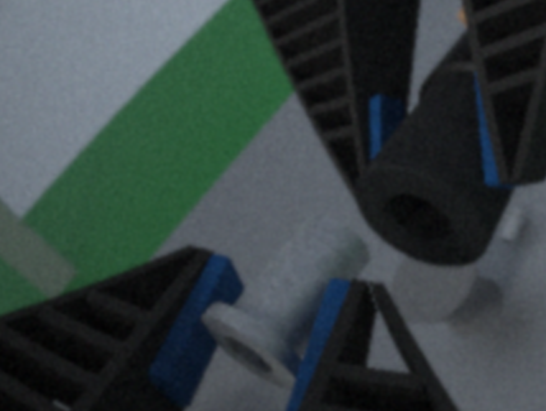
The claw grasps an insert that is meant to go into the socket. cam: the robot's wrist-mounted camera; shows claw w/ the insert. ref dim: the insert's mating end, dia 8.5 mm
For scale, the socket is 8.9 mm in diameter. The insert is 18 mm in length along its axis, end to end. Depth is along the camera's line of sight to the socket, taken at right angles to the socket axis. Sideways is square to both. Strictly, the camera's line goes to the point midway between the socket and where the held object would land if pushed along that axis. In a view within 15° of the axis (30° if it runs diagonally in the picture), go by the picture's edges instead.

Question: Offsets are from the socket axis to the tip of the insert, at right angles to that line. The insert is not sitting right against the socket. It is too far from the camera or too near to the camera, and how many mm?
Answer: Too near to the camera, by 3.6 mm.
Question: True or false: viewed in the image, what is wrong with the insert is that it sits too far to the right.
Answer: False
